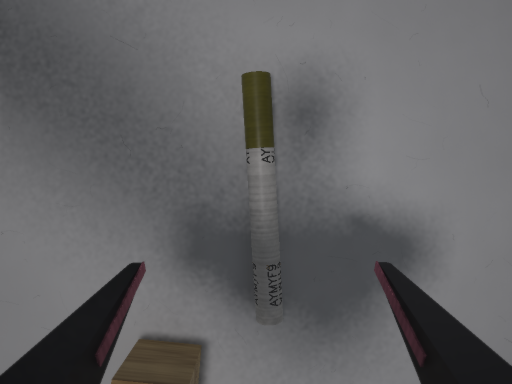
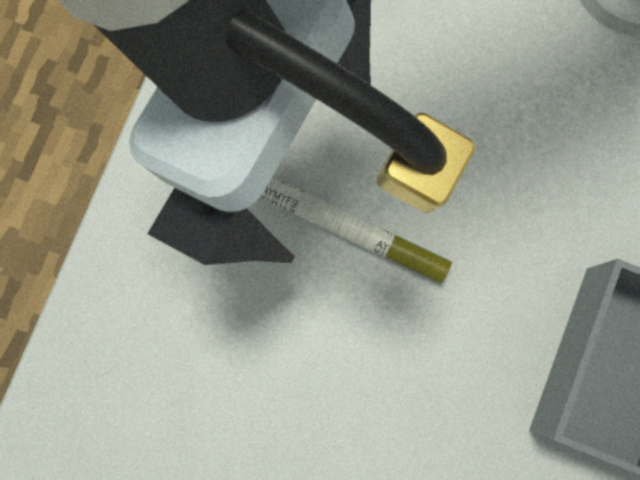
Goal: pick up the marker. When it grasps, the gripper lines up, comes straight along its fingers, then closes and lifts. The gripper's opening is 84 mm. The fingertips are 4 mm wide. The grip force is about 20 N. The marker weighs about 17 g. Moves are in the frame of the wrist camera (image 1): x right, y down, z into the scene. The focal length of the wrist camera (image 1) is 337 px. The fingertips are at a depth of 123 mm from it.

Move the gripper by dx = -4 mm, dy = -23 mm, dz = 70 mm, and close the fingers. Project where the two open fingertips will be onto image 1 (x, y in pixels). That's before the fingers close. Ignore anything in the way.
(177, 199) and (324, 199)

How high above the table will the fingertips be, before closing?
6 mm

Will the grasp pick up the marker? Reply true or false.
true

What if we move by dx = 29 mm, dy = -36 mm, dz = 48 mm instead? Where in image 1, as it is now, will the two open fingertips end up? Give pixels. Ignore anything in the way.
(233, 174) and (398, 174)

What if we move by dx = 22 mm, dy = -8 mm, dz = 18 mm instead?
(212, 237) and (413, 237)

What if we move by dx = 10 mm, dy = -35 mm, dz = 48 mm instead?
(194, 176) and (360, 176)

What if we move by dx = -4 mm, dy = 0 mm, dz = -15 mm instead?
(119, 276) and (379, 275)

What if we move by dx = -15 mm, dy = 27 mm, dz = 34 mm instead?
(137, 308) and (317, 308)

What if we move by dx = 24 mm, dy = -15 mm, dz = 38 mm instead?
(220, 216) and (396, 216)

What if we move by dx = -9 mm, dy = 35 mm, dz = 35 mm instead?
(149, 323) and (328, 323)
